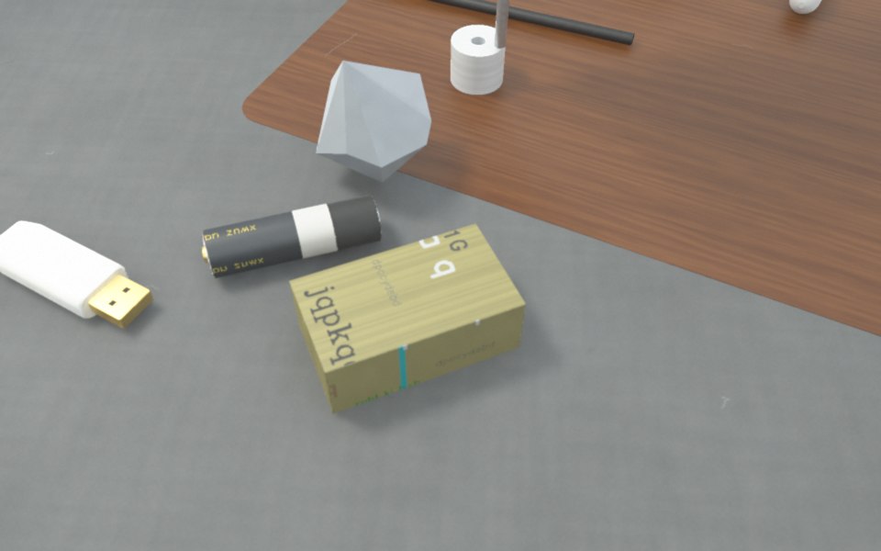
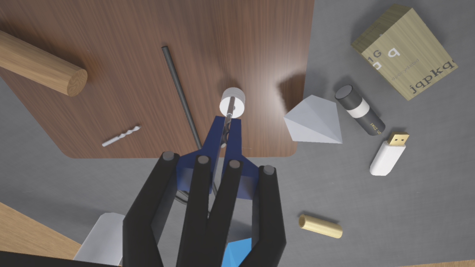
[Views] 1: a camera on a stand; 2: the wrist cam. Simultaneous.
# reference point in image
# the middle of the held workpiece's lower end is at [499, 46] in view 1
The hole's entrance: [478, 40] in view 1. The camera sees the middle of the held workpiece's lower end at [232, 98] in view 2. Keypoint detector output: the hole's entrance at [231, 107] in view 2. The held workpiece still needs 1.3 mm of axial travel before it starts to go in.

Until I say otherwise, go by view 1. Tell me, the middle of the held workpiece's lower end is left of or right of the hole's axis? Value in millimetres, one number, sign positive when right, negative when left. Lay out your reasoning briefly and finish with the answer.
Leading end at [499, 46], hole at [478, 40]
Gap along the axis ≈ 1.3 mm
Pushed straight in, it lands at [499, 49]
Its miss has a component of 21.6 px right
Scale that way ≈ 2.83 px/mm
Offset = 21.6 / 2.83 = 7.6 mm
Final answer: 7.6

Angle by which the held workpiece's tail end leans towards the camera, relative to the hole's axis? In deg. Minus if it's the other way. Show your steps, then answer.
If it were straight, the held workpiece would be seen about 56° from end-on
It's seen about 56° from end-on
Its tail end leans 56 - 56 = 0°
Final answer: 0

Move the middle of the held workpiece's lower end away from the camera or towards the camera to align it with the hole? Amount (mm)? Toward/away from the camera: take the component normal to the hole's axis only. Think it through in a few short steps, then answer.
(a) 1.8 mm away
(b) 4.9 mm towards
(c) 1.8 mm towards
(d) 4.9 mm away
View 1: leading end at [499, 46], hole at [478, 40]
View 2: leading end at [232, 98], hole at [231, 107]
Let g be the gap along the axis, d the offset away from view 1's camera, and s the offset to the right in view 1
s ≈ 7.6 mm
In view 1 it looks -1.6 mm out along the axis: 0.83 g + 0.55 d - 0.01 s = -1.6
In view 2 it looks -0.6 mm across the axis (right is positive): -0.8 d - 0.59 s = -0.6
Solving: g = 1.4 mm, d = -4.9 mm
Final answer: d

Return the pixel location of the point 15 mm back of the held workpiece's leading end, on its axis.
[502, 7]

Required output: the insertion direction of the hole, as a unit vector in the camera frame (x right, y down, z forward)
[0.00, 0.64, 0.77]

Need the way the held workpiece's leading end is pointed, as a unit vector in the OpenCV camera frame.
[-0.01, 0.64, 0.77]

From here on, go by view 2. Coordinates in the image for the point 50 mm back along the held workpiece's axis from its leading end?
[224, 140]

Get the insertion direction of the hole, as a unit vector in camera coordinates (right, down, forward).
[0.07, -0.61, 0.79]

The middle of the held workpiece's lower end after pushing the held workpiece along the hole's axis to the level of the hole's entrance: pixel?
[232, 97]

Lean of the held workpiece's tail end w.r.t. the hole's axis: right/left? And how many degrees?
0°
